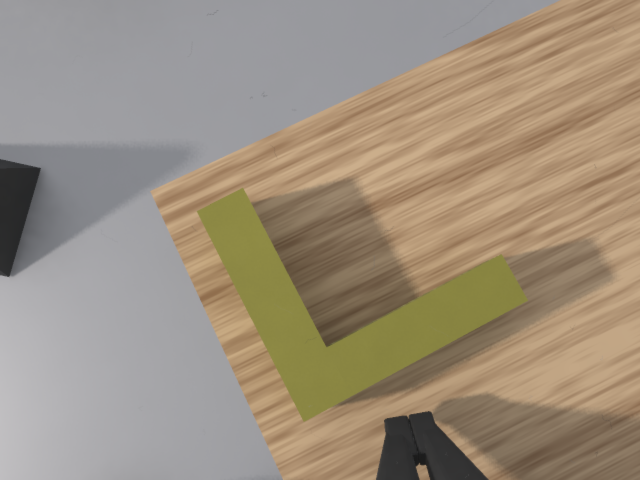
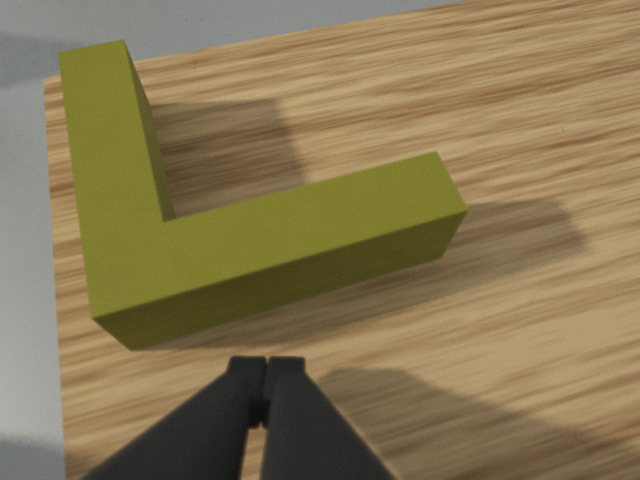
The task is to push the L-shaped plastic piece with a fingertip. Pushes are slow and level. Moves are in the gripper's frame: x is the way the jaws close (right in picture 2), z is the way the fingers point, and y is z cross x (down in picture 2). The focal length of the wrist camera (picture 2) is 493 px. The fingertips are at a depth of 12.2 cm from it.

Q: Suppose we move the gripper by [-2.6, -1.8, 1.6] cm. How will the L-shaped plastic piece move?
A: It slides, and turns clockwise by about 15° (seen from above).
